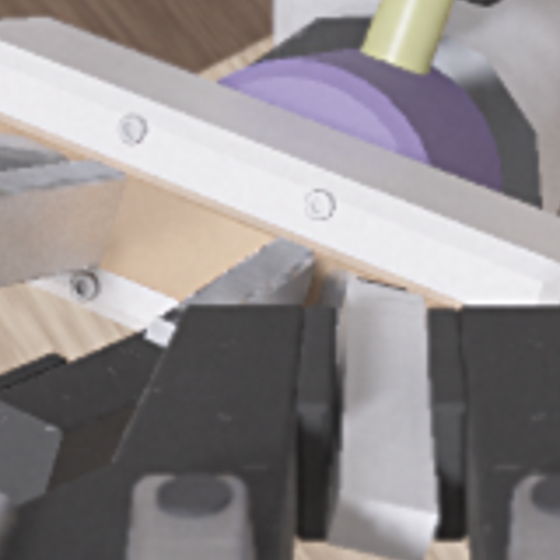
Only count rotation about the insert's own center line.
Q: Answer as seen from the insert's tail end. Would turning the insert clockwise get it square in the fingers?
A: no
